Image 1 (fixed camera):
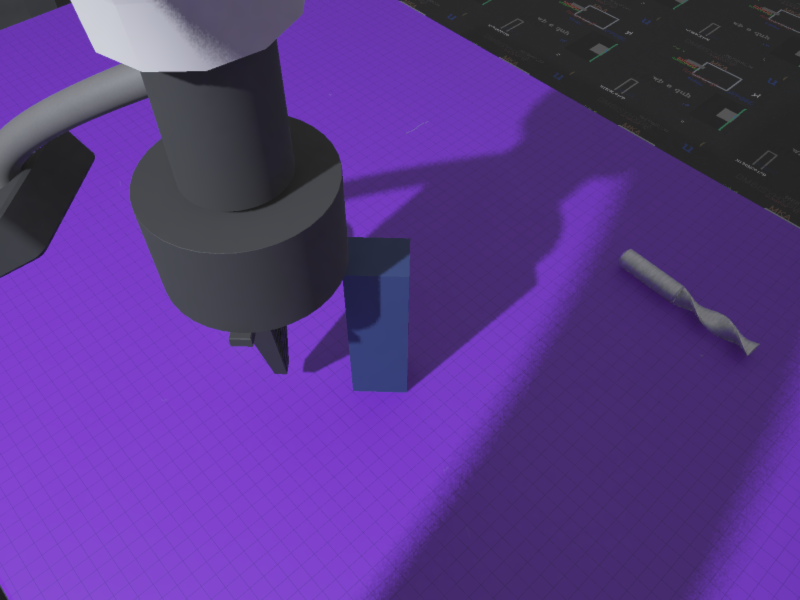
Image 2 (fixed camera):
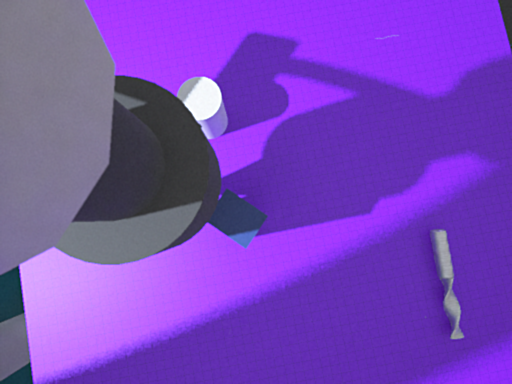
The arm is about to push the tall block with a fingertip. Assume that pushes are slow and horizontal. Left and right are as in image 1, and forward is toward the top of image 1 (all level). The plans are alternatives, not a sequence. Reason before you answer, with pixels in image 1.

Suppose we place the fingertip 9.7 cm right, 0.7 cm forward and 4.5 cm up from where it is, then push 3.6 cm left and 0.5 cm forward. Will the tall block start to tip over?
Center of mass: [379, 321]
Path: [462, 307] to [391, 299]
The push is 6.4 cm up, and the edge of the base is 1.5 cm past the center of mass.
Tipping takes table friction over about 0.2, and most tables have more.
Answer: Yes.

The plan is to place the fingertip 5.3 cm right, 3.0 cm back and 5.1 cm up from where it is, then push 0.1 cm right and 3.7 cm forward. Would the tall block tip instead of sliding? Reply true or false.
Center of mass: [379, 321]
Path: [373, 363] to [377, 302]
The push is 7.0 cm up, and the edge of the base is 1.2 cm past the center of mass.
Tipping takes table friction over about 0.2, and most tables have more.
Answer: true
